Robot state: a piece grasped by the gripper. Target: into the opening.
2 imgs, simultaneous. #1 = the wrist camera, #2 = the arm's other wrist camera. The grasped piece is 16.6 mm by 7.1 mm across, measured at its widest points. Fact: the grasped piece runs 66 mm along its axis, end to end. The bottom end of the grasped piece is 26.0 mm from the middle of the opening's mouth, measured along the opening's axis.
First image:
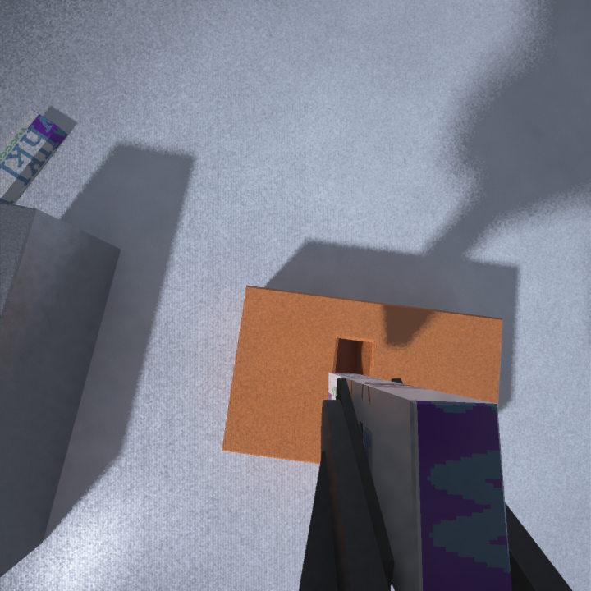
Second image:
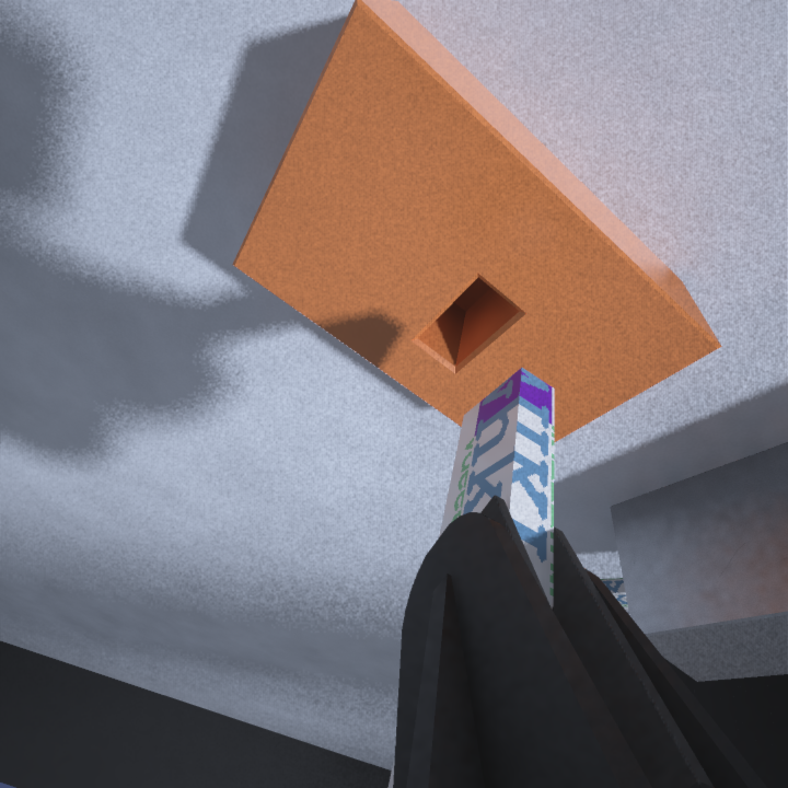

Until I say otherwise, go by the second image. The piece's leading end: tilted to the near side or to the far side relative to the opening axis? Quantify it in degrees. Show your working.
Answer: If it were straight, the piece would be seen about 41° from end-on
It's seen about 45° from end-on
Its tail end leans 45 - 41 = 4° to the far side, so its leading end points to the near side
Answer: near side, 4 degrees
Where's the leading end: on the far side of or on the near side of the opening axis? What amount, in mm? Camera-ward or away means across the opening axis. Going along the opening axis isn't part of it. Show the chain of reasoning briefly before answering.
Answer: Leading end at [506, 401], opening at [465, 327]
Gap along the axis ≈ 26.0 mm
Pushed straight in, it lands at [509, 327]
Its miss has a component of 4.0 px to the near side
Scale that way ≈ 3.74 px/mm
Offset = 4.0 / 3.74 = 1.1 mm
Answer: near side, 1.1 mm
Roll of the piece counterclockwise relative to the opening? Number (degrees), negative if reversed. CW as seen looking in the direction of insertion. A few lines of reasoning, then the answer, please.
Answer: Across its leading end, its midline runs from [490, 392] to [521, 411]
Matched to the opening, that would run from [492, 391] to [520, 412]
So it's rolled about 5° counterclockwise
Answer: 5
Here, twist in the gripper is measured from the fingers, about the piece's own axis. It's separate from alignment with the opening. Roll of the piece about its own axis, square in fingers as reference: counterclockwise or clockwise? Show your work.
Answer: Across its leading end, its midline runs from [490, 392] to [521, 411]
Square in the fingers, that would run from [490, 392] to [522, 411]
So it's rolled about 2° clockwise
Answer: clockwise
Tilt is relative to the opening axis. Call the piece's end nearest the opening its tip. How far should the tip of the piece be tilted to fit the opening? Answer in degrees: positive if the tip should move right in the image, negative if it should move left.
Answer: -3°
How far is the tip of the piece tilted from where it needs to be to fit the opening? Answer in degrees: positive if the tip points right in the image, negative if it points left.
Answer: +3°
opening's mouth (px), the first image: [353, 370]
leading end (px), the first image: [341, 403]
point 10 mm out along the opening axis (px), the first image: [358, 374]
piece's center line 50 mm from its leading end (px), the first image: [397, 456]
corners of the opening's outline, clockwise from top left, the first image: [339, 338], [373, 342], [367, 404], [332, 399]
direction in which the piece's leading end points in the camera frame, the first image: [0.00, 0.20, 0.98]
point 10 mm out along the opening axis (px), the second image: [461, 352]
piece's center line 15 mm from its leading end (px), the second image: [498, 467]
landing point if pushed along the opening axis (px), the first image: [331, 388]
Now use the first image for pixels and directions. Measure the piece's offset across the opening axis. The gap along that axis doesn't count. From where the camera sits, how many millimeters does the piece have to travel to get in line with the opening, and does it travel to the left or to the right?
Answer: 7.9 mm, to the right
